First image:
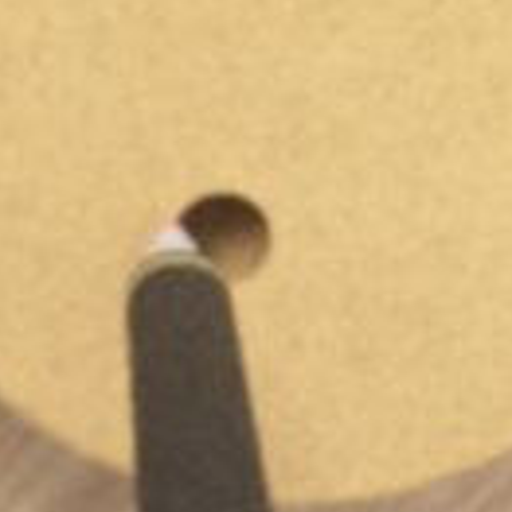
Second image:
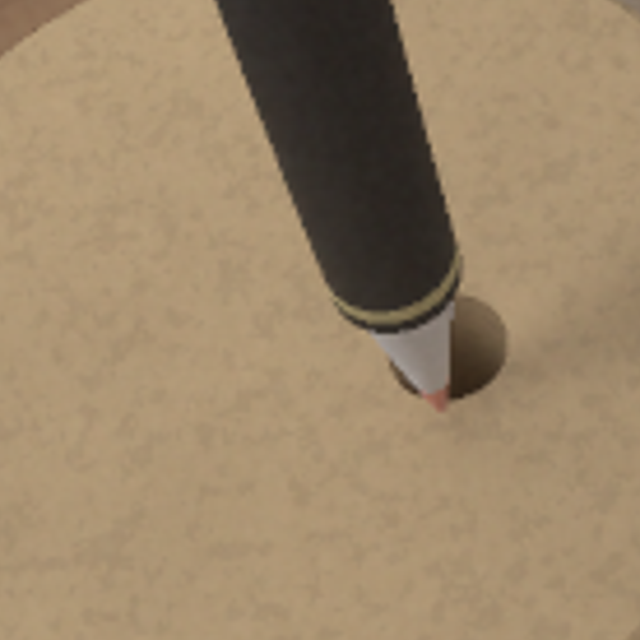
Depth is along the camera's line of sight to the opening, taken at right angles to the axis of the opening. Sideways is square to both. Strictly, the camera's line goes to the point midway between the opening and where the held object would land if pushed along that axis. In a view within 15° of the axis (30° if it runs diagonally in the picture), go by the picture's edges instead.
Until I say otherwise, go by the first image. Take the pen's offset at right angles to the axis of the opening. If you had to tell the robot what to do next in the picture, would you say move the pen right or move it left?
I'd say move it right.

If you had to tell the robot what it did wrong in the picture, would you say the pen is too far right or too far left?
I'd say it's too far left.

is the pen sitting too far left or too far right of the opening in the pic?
too far left

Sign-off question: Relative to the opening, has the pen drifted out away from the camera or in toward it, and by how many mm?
In toward the camera, 2.9 mm

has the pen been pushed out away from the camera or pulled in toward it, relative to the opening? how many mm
pulled in toward the camera, 2.9 mm

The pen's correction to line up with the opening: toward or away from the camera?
Away
